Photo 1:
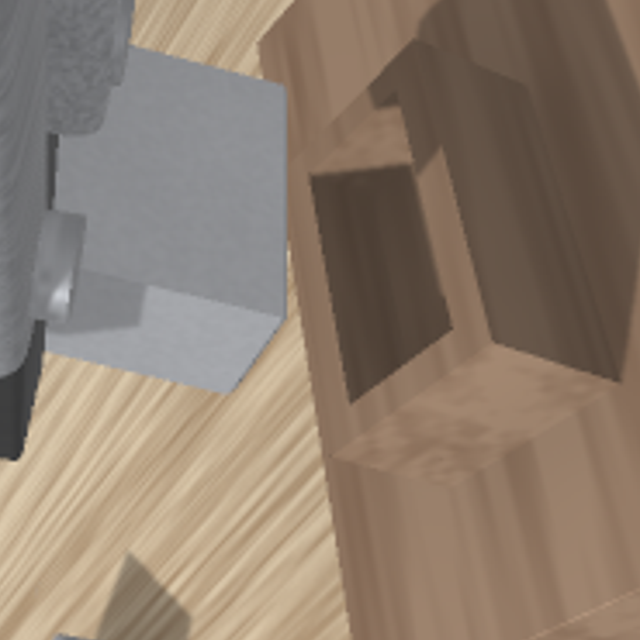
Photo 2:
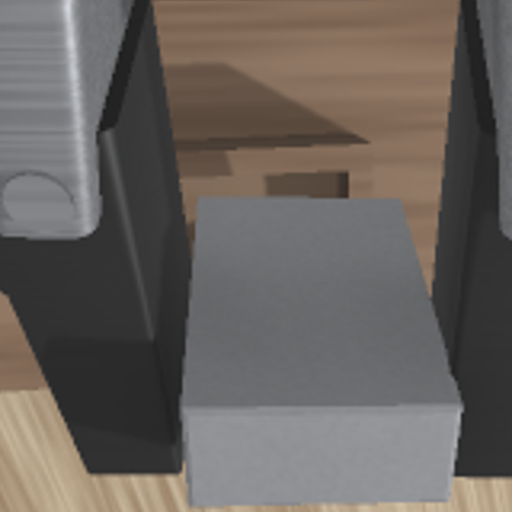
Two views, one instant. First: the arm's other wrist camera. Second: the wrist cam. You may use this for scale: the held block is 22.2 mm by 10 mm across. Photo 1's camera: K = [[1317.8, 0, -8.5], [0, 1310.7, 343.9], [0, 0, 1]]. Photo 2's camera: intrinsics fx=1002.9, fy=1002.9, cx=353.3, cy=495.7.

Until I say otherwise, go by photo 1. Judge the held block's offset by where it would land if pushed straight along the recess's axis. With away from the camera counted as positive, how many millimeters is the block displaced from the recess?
-3 mm

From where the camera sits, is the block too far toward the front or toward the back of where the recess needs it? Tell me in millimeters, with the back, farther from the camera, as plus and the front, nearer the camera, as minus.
-3 mm

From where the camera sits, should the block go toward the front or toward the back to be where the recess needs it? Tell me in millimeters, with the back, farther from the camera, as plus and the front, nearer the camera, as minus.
+3 mm

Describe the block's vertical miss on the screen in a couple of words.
Too far down

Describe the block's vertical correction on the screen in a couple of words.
Move it up

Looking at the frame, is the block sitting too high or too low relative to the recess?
Too low

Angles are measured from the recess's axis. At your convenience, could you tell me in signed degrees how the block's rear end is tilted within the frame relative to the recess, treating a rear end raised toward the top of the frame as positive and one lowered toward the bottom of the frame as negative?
-4°

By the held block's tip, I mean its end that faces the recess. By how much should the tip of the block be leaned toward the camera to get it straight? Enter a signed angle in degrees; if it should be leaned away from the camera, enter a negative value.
-14°

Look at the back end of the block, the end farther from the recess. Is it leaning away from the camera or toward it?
Away

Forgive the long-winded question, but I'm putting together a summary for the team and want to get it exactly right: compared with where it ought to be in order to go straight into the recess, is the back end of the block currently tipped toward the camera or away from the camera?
Away
